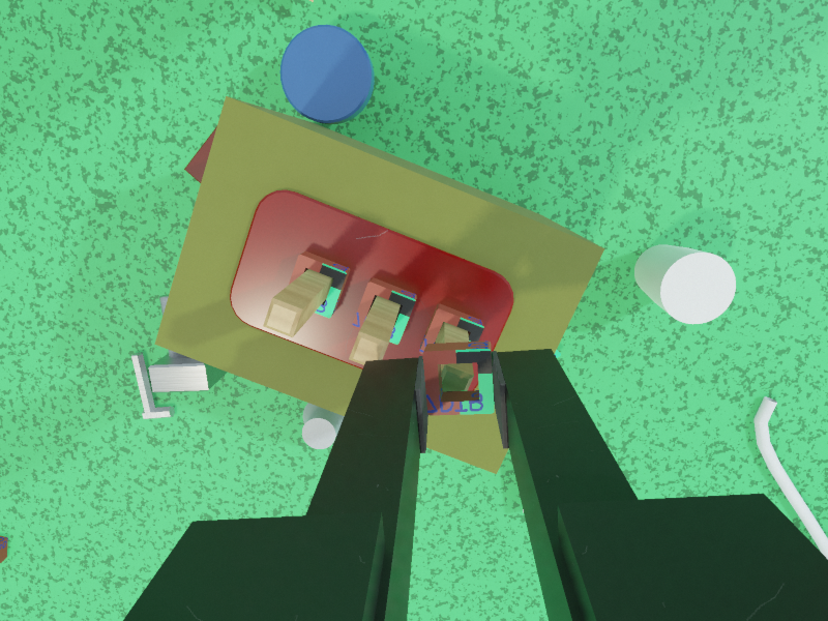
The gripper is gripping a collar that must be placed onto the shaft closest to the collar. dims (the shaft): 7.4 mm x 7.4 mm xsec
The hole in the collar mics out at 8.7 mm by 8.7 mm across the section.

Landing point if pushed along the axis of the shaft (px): (460, 371)
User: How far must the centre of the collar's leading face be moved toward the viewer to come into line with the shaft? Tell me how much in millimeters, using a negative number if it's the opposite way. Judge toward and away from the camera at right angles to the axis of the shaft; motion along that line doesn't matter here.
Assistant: -3.4
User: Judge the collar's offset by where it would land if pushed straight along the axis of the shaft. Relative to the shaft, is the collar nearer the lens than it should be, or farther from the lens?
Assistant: Nearer
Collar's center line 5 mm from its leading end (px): (459, 379)
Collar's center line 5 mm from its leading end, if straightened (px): (460, 380)
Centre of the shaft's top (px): (453, 385)
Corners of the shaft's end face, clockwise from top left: (447, 370), (469, 379), (459, 399), (438, 391)
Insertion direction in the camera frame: [0.05, -0.25, 0.97]
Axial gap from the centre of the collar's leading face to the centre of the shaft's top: 1.0 mm
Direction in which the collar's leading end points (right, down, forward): [0.13, -0.20, 0.97]
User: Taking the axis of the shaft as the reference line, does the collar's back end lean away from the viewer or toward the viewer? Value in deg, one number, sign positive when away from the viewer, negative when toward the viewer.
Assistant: -3
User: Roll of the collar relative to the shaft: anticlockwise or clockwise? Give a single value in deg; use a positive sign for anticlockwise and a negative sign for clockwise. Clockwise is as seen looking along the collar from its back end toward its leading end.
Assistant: 26
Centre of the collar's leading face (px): (460, 373)
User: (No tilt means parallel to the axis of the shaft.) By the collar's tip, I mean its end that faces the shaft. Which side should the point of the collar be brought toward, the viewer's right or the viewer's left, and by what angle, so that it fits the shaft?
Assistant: The viewer's left, 4°
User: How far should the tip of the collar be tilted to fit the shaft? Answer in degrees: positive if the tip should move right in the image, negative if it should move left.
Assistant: -4°
